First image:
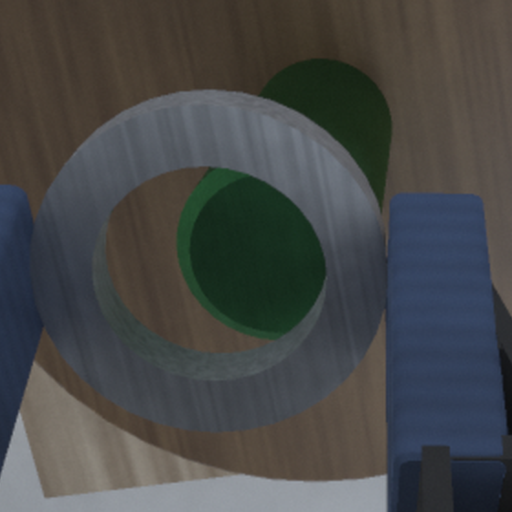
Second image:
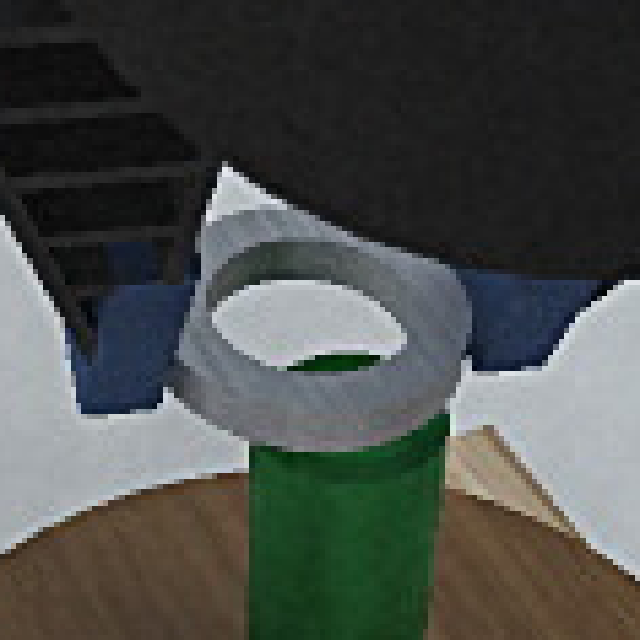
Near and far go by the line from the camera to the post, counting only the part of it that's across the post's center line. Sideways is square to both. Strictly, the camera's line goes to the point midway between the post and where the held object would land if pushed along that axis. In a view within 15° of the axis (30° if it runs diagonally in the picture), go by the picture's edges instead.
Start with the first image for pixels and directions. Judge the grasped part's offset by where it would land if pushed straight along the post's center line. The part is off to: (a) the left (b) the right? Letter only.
a

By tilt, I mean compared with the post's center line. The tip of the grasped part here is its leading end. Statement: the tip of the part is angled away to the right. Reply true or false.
false

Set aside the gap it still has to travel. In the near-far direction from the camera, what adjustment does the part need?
Move it farther from the camera.

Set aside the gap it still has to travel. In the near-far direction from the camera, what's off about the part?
It's too near the camera.
